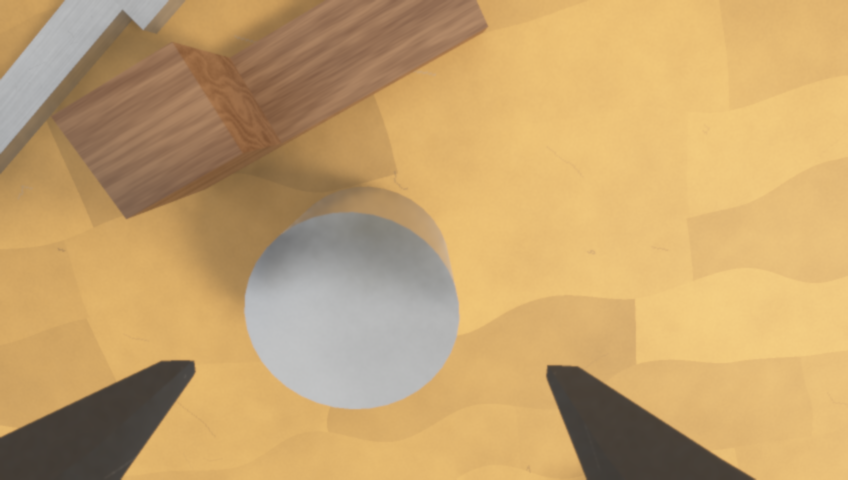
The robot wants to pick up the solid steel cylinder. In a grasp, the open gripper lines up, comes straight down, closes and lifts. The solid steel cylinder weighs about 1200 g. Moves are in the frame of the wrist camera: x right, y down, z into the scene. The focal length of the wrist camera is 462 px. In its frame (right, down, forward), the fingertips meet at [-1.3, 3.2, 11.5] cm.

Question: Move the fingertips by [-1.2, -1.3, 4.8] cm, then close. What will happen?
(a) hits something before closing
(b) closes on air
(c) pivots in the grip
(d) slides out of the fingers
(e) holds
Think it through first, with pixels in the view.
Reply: Open fingertips: [229, 290] and [477, 294]
Their height above the table: 2.5 cm
Way in: clear.
The fingers overlap it by 2.1 cm from their tips.
Width at the pads: 6.5 cm
Once gripped, the pads press on it head-on.
Weight: about 1200 g
Center of mass: [361, 289], 0.1 cm horizontally from the middle of where it's gripped
The pads can hold that.
Answer: e

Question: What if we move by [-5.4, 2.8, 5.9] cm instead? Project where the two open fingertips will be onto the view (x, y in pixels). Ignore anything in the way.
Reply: [129, 398] and [362, 400]

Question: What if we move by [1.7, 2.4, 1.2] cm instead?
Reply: [280, 443] and [597, 446]

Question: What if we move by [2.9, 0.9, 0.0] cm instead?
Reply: [312, 401] and [662, 405]

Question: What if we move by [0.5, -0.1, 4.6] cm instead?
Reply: [274, 325] and [525, 329]

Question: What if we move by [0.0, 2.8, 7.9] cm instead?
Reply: [288, 381] and [496, 384]

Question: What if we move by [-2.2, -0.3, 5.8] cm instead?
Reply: [213, 314] and [447, 317]

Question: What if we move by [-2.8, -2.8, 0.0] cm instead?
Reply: [81, 253] and [434, 259]
